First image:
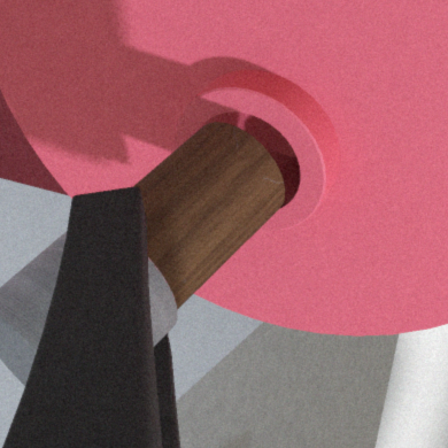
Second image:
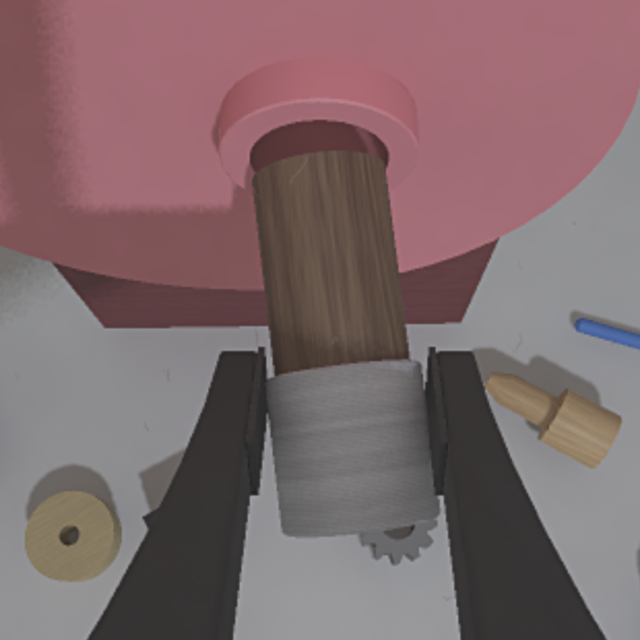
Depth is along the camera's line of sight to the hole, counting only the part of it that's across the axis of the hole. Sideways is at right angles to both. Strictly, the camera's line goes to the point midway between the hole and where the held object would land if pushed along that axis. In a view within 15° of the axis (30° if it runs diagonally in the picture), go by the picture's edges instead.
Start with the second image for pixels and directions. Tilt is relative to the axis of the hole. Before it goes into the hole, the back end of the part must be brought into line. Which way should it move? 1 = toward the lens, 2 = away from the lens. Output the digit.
1
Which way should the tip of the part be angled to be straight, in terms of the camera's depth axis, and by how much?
Away from the camera, 12°
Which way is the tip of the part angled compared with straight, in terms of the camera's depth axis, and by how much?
Toward the camera, 12°
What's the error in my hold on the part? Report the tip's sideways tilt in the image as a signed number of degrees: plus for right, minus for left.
-6°
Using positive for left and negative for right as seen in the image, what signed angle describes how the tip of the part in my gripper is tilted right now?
6°
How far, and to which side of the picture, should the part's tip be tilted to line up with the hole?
6° to the right
